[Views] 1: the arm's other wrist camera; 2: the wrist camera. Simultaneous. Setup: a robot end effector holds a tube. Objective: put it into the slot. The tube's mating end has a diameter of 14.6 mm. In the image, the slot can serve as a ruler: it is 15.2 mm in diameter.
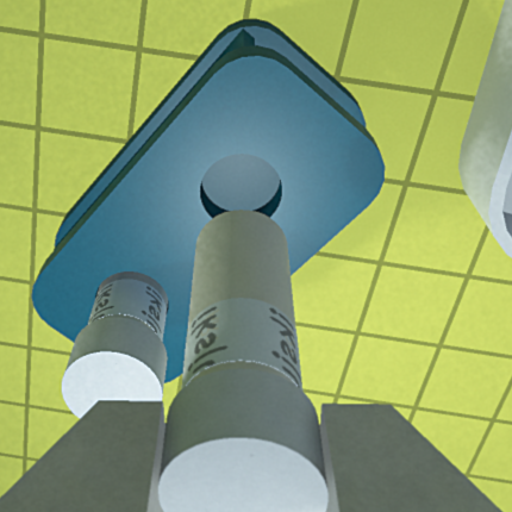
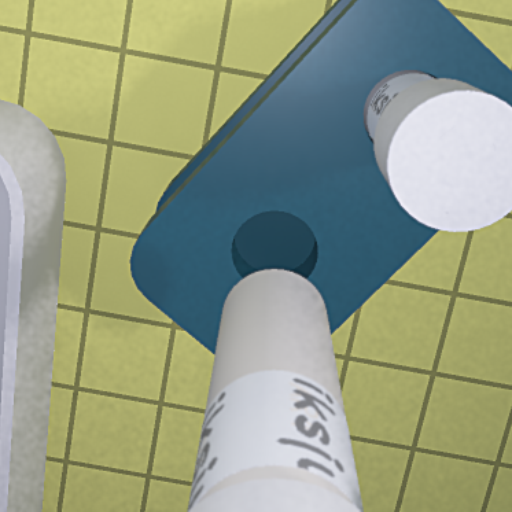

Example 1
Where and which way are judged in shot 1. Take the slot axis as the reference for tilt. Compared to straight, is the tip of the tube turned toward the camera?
Yes
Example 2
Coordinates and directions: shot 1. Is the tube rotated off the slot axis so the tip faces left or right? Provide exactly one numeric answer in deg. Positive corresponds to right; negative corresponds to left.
0
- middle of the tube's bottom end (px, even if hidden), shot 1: (241, 246)
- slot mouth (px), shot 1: (240, 192)
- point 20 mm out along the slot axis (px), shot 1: (241, 244)
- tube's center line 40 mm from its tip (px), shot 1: (241, 428)
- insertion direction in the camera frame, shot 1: [0.10, -0.50, 0.86]
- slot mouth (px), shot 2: (274, 251)
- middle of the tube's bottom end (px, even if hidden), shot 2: (274, 315)
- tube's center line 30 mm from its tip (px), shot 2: (275, 482)
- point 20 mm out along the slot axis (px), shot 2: (274, 313)
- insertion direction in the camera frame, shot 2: [0.03, -0.18, 0.98]
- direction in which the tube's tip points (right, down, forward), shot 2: [0.02, -0.14, 0.99]
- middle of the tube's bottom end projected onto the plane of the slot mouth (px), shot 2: (274, 251)
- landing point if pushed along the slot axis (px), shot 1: (240, 192)
